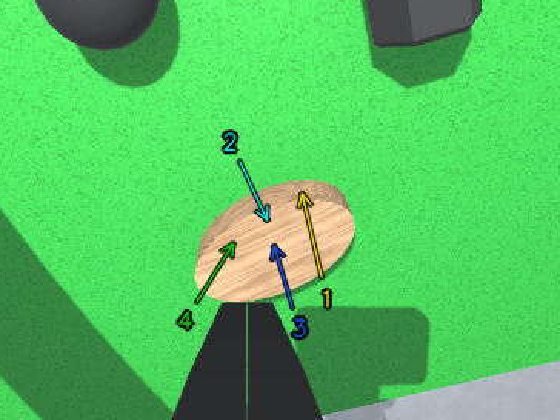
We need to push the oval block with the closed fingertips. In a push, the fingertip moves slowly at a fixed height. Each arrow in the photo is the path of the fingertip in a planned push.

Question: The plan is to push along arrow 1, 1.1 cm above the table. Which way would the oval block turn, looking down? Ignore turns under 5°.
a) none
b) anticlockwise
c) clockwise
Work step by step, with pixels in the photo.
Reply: The push goes from (321, 277) to (302, 193).
In the photo, it goes mostly up.
The center of mass is at (272, 241). Projected to the push's height, it's at (271, 237).
The push's line passes right of the center of mass.
Pushing up, right of the center of mass, turns it counterclockwise.
Answer: b
